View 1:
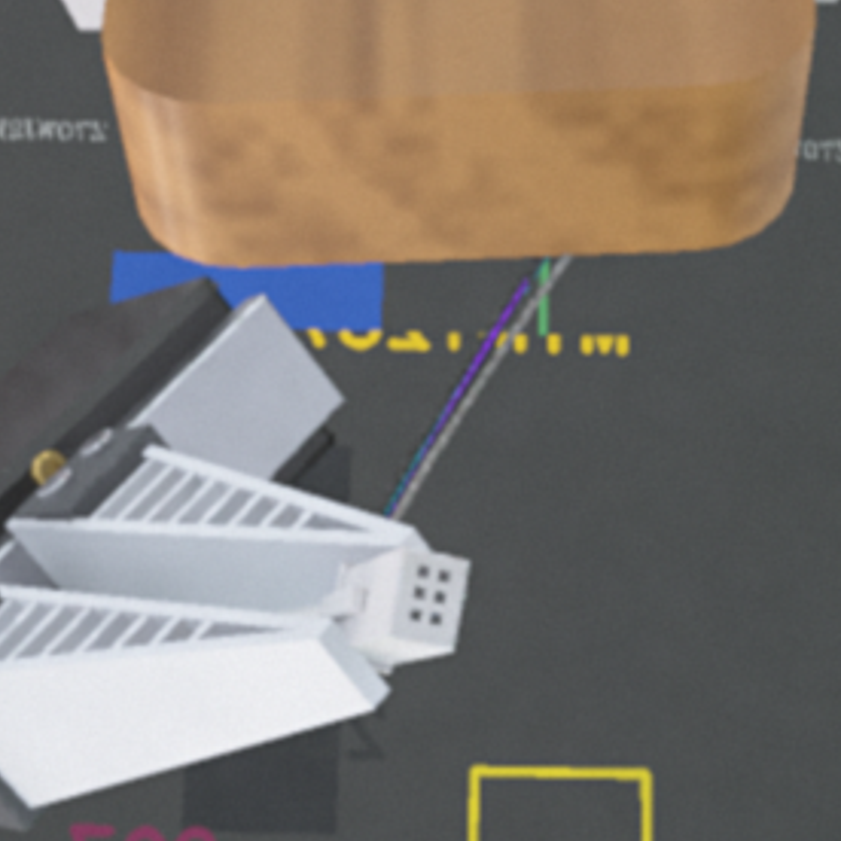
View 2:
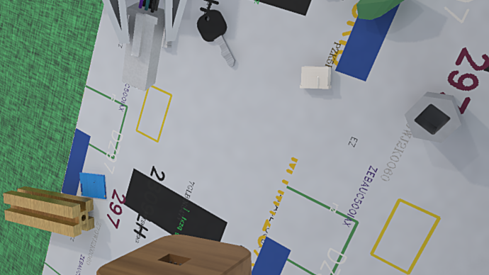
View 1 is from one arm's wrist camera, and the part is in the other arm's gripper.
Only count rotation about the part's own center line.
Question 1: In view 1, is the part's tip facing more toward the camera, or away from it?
Toward
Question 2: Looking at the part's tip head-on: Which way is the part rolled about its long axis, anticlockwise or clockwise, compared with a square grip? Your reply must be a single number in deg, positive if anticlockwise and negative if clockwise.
31.6
